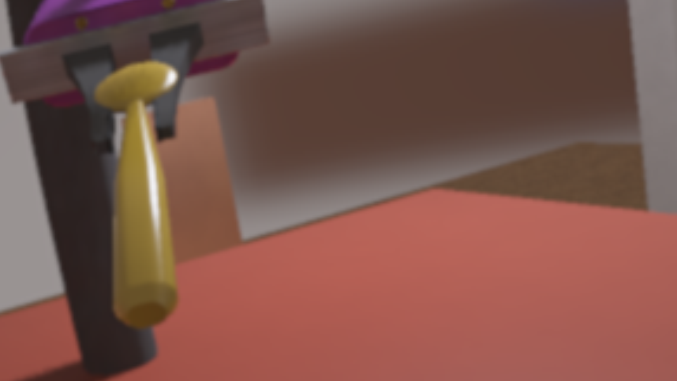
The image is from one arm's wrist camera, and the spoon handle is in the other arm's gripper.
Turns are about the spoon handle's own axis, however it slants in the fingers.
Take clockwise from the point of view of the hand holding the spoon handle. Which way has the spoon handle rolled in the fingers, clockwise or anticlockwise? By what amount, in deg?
clockwise, 3°

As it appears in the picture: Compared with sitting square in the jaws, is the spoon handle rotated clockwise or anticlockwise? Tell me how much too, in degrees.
anticlockwise, 3°
